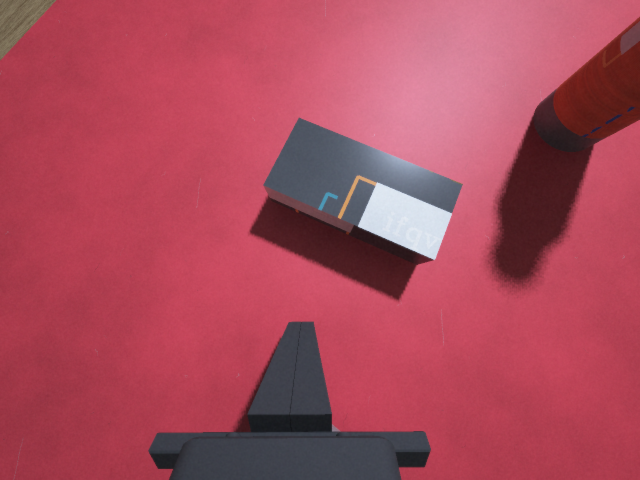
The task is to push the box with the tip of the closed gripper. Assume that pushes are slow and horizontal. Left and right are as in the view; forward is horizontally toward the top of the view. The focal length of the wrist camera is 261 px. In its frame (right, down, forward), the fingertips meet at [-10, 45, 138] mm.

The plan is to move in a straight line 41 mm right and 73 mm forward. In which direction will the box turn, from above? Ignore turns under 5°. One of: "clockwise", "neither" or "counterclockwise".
counterclockwise

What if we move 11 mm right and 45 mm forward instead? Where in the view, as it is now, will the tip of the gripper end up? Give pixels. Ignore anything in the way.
[321, 241]
